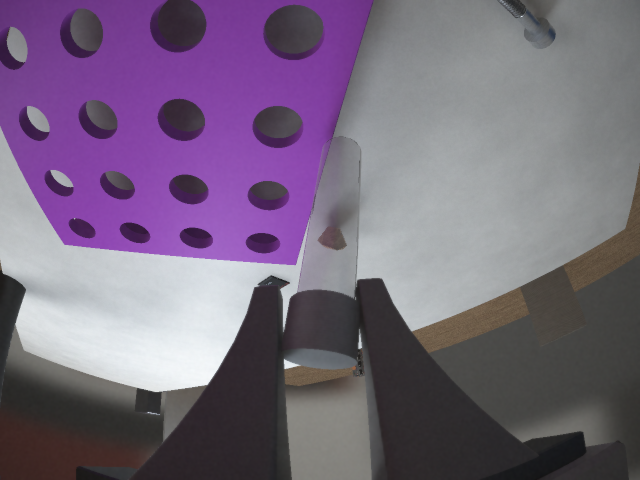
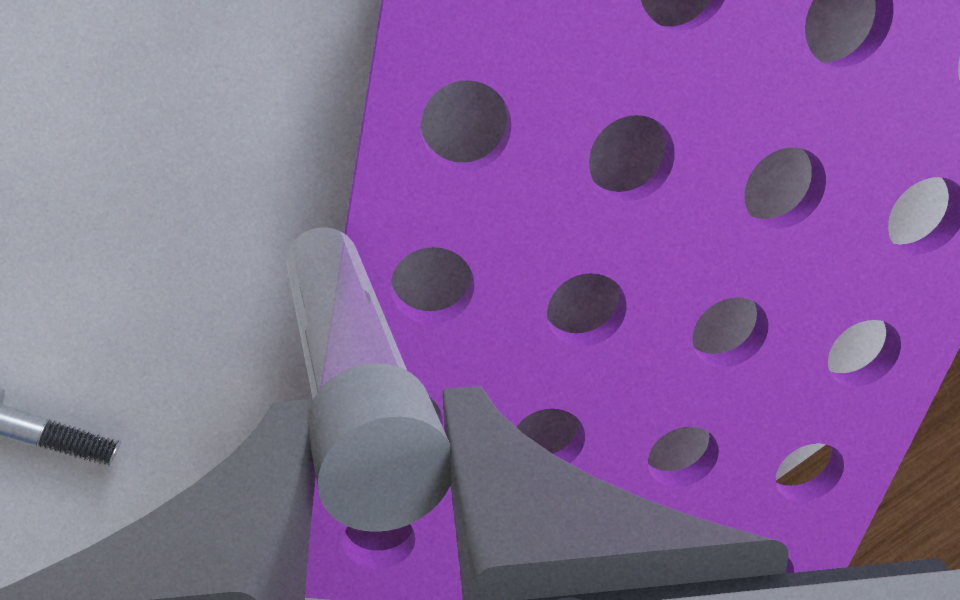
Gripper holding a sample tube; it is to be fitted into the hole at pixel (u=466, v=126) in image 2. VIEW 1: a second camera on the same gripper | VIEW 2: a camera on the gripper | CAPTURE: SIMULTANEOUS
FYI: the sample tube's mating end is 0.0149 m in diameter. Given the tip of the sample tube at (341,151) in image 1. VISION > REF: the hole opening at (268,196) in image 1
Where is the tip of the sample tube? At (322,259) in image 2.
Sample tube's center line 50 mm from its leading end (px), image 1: (329,264)
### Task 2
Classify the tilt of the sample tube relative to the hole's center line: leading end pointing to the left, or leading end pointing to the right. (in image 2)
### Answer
Left
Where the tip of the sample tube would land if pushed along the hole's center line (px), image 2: (323,252)
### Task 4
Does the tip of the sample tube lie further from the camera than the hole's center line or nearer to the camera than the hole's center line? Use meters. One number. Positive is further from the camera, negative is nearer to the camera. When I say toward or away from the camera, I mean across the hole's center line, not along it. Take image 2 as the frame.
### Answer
0.027
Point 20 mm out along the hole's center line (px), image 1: (266,231)
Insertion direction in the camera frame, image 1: [-0.06, -0.80, 0.60]
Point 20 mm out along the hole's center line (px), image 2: (476,151)
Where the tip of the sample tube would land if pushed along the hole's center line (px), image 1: (340,144)
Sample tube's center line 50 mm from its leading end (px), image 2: (357,375)
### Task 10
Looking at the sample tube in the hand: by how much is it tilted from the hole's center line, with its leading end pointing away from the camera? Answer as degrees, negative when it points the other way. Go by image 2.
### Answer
-0.3
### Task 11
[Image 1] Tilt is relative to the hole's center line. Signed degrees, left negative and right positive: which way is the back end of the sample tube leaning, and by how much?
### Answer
-10.2°
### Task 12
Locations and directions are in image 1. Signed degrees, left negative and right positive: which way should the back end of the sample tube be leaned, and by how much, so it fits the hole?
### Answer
+10.2°
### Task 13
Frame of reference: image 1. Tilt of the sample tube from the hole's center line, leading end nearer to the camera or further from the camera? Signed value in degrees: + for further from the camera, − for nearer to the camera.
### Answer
0.2
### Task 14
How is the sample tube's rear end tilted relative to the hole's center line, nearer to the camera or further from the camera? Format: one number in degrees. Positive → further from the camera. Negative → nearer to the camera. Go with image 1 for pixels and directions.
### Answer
-0.2
